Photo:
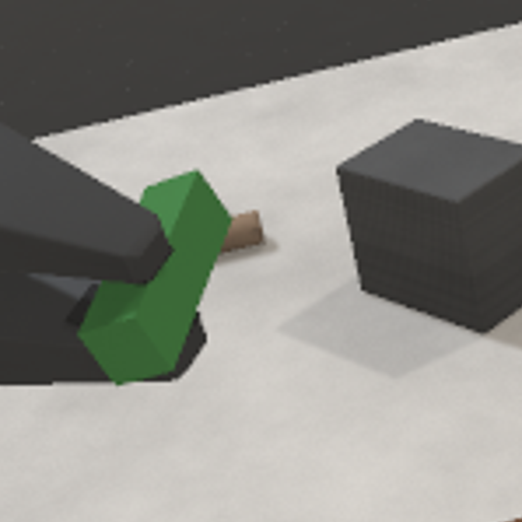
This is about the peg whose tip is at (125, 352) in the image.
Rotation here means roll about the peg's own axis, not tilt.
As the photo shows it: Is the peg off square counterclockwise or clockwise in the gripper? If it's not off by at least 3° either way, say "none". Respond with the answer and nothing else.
Counterclockwise
